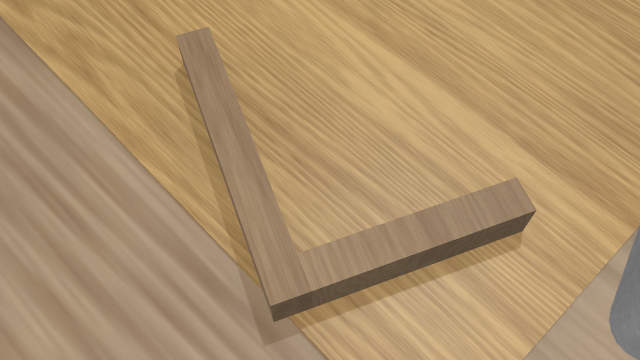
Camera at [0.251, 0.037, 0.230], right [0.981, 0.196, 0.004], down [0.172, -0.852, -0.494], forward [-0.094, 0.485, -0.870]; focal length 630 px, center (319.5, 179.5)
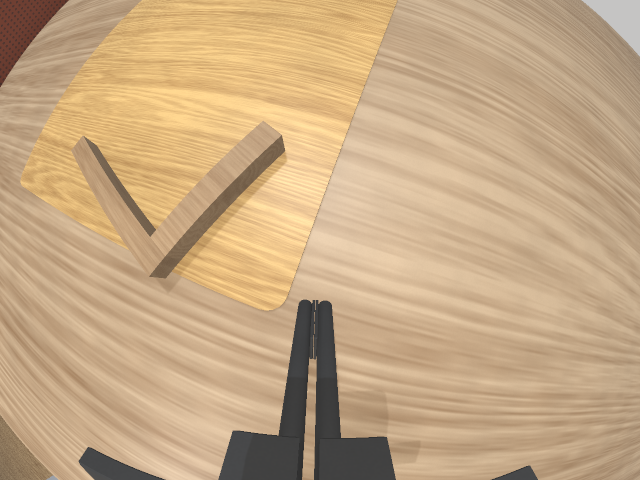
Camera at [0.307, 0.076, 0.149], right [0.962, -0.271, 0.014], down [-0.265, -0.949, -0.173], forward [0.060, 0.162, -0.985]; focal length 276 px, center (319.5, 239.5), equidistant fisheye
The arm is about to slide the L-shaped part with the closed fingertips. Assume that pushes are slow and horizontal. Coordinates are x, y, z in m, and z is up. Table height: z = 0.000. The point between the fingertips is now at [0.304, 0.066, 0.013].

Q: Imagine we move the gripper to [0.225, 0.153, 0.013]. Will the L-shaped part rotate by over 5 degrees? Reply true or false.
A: false

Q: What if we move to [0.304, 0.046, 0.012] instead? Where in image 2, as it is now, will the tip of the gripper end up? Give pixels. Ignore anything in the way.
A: [325, 346]
